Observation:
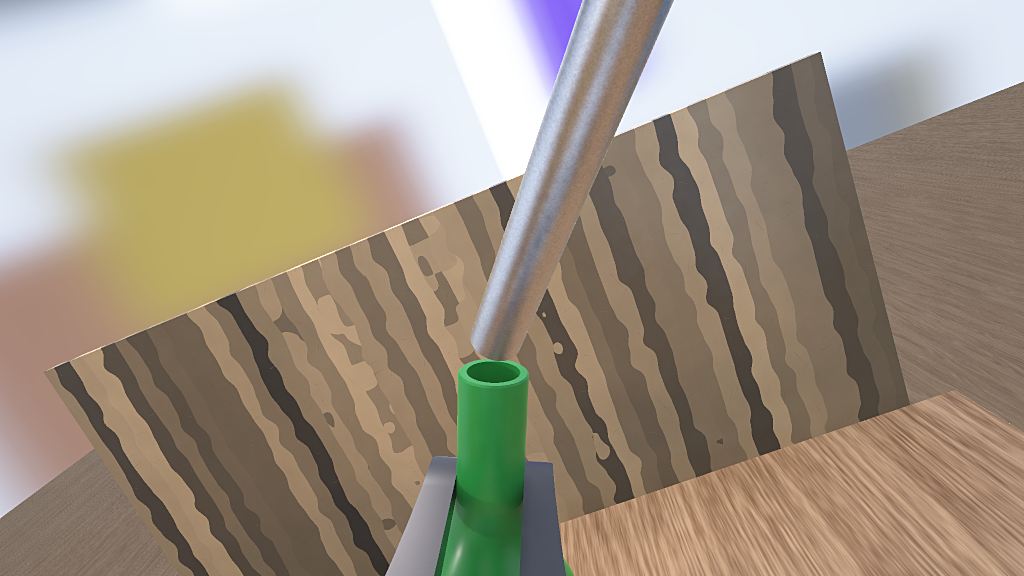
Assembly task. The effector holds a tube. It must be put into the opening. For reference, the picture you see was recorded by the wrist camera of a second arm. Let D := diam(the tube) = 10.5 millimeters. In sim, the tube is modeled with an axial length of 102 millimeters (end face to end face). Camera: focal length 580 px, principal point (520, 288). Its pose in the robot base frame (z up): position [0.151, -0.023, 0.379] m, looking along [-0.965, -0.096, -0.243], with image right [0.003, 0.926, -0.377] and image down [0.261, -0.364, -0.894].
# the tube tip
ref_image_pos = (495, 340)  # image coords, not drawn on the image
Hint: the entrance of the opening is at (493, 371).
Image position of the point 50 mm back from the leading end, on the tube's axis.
(580, 122)

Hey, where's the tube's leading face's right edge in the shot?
(520, 344)

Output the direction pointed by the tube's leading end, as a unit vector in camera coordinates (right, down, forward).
[-0.27, 0.68, 0.68]

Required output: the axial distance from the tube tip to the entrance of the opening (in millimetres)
10.6 mm

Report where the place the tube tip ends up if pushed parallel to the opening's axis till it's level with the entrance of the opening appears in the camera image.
(494, 388)

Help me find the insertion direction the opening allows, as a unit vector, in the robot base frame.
[0.00, -0.41, -0.91]

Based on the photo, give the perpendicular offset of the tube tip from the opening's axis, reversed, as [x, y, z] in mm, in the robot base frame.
[-8.6, -0.5, 0.2]

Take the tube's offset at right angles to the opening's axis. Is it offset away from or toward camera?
Toward

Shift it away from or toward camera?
Away

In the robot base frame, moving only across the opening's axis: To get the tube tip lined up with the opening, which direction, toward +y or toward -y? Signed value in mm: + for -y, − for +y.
0.5

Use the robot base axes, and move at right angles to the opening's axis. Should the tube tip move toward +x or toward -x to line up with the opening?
-x

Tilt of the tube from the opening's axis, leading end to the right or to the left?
Left

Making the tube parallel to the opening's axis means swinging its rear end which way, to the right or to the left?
Left

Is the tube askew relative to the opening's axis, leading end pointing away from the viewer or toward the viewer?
Away

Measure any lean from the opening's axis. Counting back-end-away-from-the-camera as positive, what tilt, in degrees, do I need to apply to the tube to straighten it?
30 degrees
